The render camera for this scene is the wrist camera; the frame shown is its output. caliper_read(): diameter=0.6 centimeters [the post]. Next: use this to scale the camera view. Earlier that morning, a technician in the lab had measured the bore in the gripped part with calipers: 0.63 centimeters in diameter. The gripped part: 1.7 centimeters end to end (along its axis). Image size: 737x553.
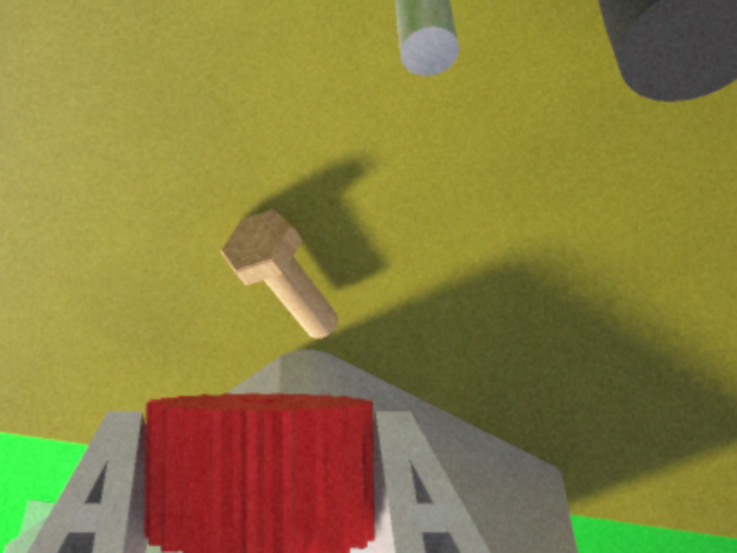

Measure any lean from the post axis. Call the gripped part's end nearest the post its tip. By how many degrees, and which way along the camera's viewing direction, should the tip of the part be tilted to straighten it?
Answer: 35° away from the camera
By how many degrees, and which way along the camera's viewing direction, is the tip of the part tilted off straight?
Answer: 35° toward the camera
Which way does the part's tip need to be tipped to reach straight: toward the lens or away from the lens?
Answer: Away from the lens, by 35°.
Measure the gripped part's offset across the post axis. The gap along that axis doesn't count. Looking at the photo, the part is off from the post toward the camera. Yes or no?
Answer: No
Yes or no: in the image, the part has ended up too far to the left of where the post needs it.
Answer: Yes
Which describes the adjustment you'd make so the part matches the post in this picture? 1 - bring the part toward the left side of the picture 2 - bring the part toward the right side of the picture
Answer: 2
